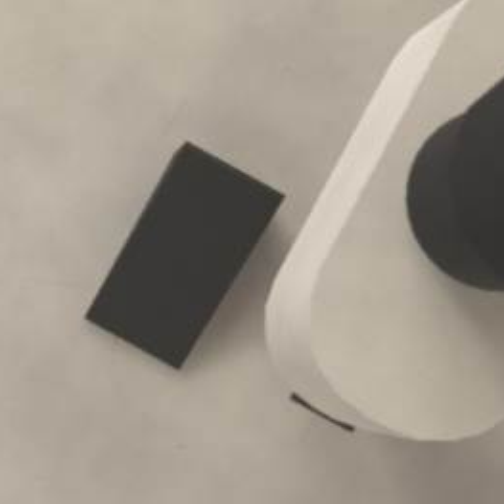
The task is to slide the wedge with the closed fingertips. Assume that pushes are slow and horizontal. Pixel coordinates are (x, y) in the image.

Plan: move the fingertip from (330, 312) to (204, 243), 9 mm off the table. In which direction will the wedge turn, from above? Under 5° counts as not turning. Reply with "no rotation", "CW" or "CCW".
no rotation
